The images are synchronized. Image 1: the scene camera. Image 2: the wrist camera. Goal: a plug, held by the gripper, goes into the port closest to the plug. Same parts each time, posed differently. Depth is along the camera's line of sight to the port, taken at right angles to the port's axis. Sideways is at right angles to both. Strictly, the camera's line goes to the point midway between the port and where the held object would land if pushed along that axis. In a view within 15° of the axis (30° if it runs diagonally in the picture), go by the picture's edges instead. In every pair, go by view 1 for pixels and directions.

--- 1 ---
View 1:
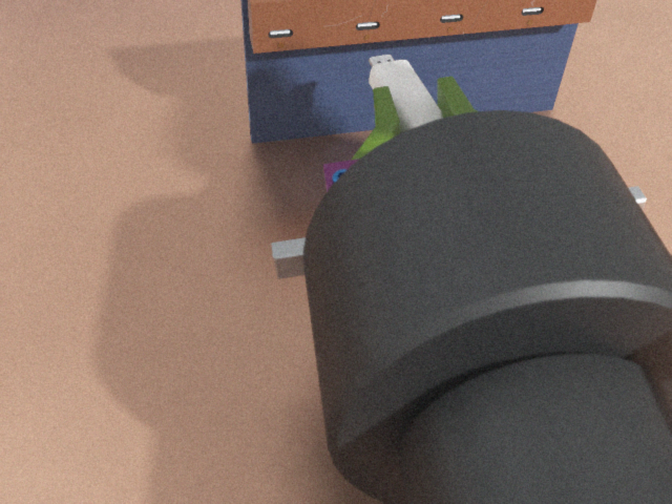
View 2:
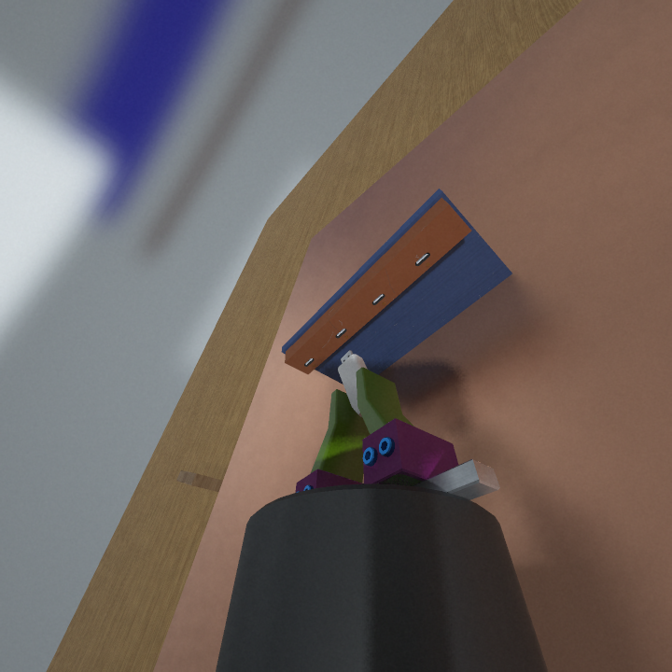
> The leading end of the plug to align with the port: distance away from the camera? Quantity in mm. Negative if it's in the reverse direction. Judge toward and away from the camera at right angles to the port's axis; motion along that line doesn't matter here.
-2
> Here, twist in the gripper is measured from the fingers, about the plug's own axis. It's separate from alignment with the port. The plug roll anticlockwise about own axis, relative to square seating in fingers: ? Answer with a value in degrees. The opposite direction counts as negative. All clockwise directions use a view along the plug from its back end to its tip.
-11
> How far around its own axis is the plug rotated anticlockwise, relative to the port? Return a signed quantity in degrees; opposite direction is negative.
-3
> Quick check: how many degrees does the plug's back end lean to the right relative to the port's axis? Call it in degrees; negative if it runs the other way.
6
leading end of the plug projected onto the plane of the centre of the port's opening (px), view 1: [367, 30]

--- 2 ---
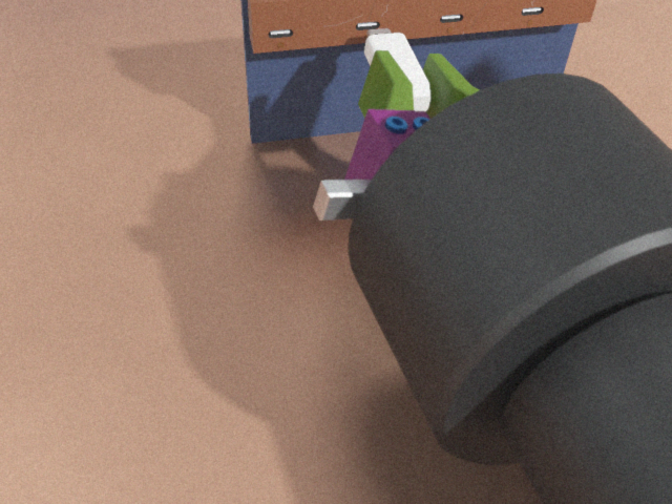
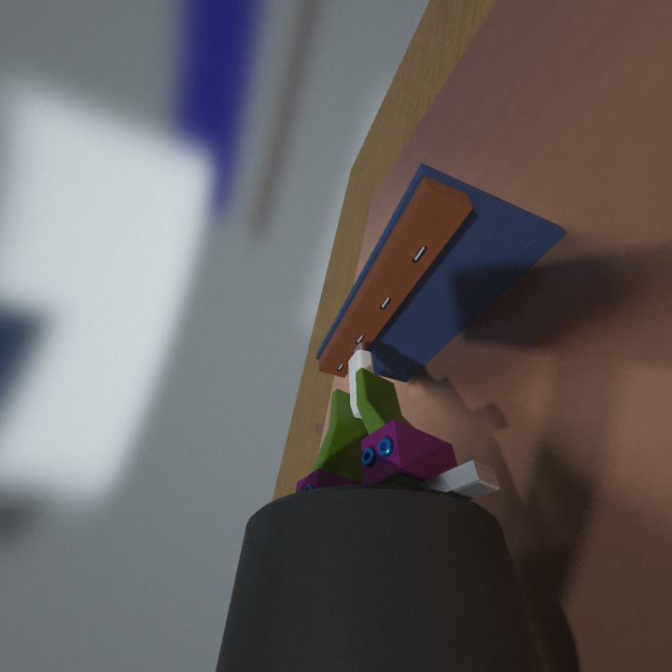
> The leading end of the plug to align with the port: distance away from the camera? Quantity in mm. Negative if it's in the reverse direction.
1
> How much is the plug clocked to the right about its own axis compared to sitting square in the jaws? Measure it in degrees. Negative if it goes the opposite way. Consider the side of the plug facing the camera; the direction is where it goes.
-11
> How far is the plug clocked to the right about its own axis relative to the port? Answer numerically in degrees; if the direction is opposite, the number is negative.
3
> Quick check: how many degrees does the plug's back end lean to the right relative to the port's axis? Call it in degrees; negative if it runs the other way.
1
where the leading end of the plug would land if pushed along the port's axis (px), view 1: [373, 21]

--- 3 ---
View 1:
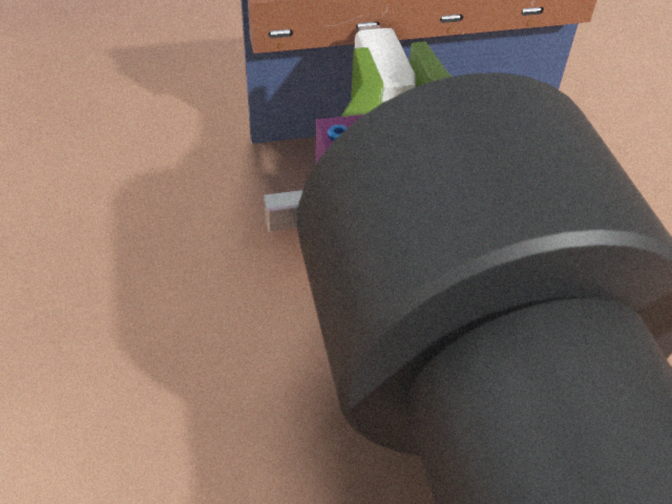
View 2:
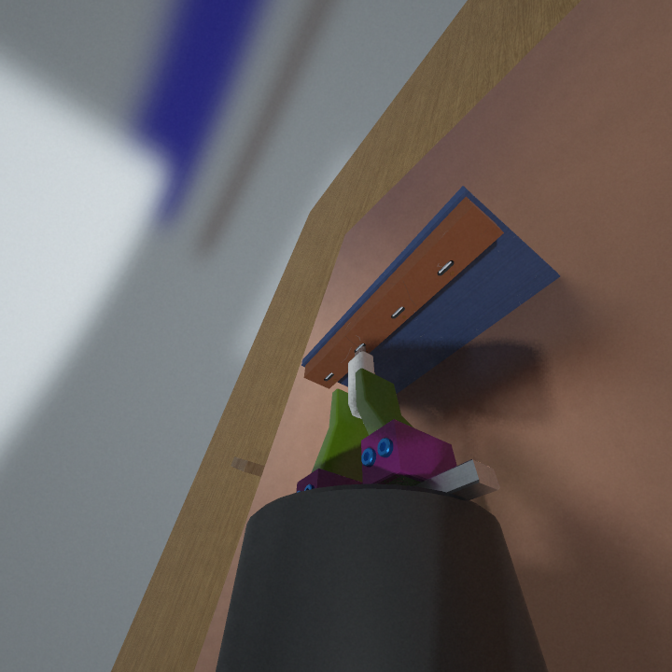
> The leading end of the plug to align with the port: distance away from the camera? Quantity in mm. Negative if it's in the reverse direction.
0
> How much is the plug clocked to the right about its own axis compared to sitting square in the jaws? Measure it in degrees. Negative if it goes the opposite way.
0
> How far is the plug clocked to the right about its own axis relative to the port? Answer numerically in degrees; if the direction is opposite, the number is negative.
0
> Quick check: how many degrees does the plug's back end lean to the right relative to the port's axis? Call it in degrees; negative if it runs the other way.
0
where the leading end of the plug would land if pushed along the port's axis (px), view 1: [367, 26]

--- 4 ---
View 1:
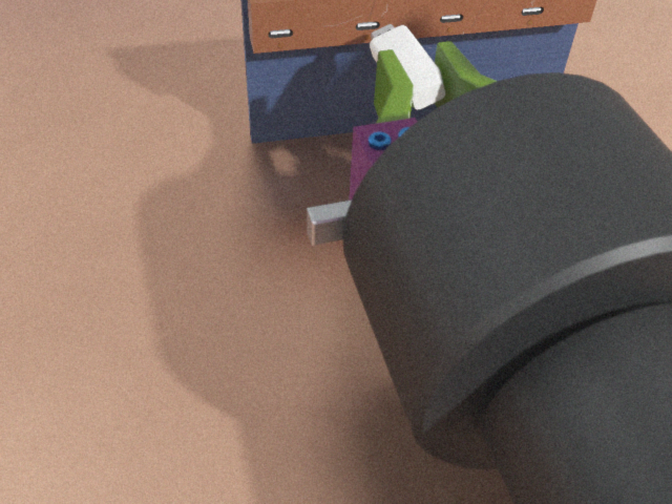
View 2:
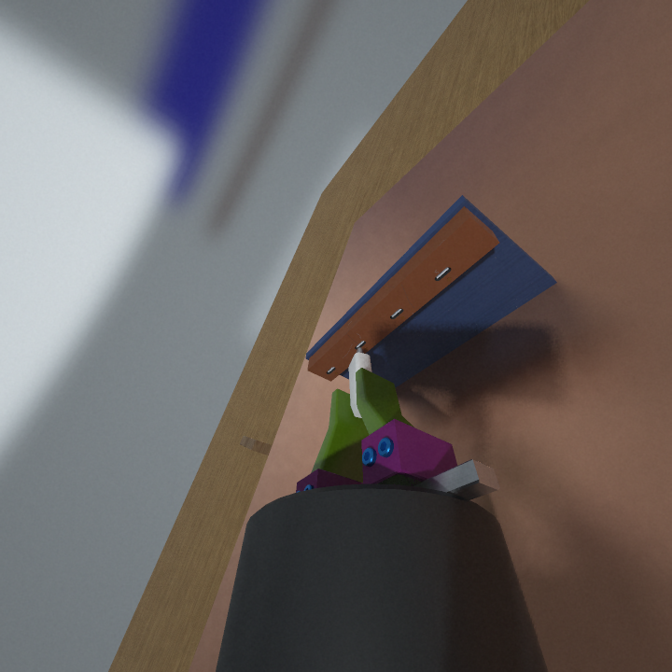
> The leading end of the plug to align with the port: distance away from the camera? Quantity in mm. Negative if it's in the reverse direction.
2
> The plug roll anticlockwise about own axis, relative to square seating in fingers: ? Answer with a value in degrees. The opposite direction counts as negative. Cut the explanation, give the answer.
18
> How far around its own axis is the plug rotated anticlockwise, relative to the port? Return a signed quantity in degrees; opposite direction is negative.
18
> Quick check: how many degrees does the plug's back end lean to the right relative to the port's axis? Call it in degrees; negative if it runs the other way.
7
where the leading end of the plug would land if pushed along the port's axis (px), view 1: [374, 17]
